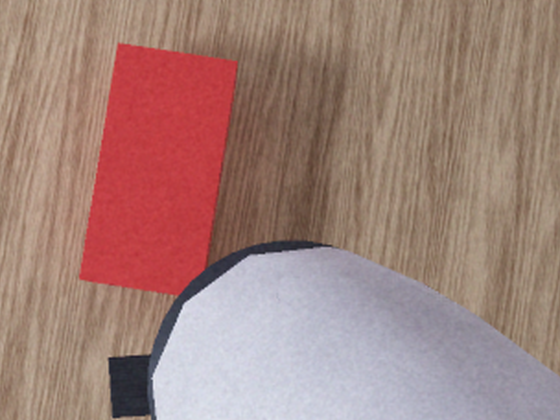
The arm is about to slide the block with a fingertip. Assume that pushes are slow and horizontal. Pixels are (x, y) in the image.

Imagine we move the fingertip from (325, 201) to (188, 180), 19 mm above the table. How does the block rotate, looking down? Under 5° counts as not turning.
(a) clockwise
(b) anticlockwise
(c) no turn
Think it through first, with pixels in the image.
In the image, it goes mostly left.
The center of mass is at (161, 174).
The push's line passes through the center of mass.
Pushing left, through the center of mass, slides it with almost no turn.
Answer: c
